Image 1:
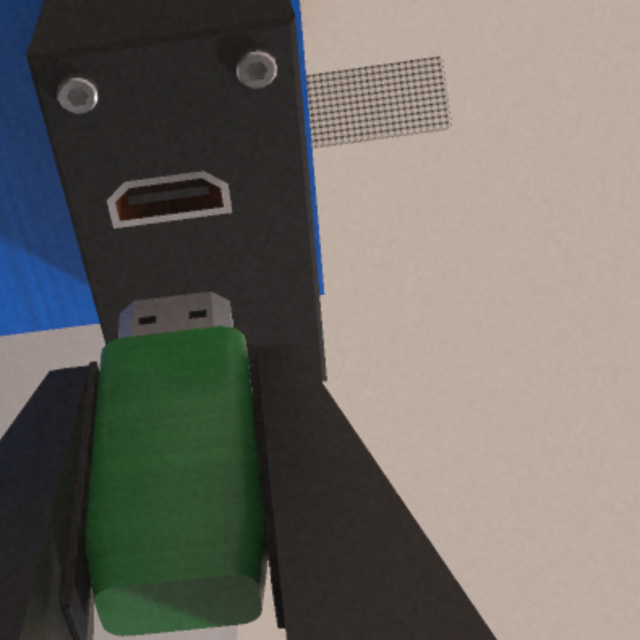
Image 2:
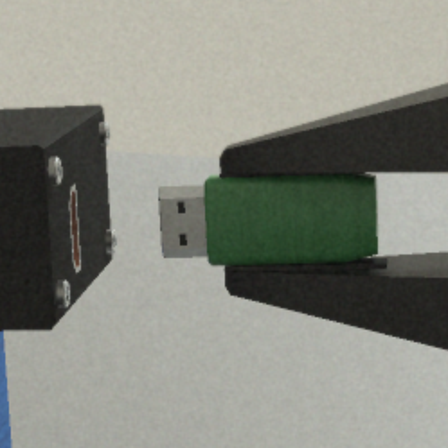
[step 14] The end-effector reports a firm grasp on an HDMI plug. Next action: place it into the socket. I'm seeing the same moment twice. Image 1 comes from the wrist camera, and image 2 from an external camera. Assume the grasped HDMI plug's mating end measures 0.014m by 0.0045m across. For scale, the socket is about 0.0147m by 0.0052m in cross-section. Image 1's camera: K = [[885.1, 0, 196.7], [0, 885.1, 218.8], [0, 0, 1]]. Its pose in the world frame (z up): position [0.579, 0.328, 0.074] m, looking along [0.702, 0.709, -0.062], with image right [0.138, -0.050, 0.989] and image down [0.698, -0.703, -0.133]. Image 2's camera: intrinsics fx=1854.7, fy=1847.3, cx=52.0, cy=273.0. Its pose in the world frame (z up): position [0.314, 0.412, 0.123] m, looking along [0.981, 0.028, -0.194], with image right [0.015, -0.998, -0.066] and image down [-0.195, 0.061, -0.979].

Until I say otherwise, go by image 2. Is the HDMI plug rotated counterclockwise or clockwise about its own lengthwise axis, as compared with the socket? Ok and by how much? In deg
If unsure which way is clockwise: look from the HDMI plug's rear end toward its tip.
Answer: Clockwise, 1°

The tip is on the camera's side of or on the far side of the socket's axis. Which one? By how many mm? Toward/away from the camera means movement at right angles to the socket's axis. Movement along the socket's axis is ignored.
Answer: Far side, 6 mm

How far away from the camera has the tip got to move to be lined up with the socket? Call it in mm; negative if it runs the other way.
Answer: -6
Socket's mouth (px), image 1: (168, 198)
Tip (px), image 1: (174, 308)
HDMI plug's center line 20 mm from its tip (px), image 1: (176, 428)
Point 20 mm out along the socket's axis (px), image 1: (167, 290)
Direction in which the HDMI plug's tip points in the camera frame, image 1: [-0.03, -0.56, 0.83]
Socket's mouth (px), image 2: (74, 229)
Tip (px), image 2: (161, 222)
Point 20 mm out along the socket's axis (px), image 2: (178, 226)
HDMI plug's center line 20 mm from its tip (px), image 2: (266, 218)
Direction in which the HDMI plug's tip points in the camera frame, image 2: [-0.98, 0.03, 0.21]
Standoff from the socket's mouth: 16 mm
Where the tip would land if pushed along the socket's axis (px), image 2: (80, 224)
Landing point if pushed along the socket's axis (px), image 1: (174, 236)

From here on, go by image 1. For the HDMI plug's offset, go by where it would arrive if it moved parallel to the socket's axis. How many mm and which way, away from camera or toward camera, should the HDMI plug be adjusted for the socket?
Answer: 6 mm toward the camera.

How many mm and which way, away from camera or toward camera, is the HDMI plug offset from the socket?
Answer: 6 mm away from the camera.
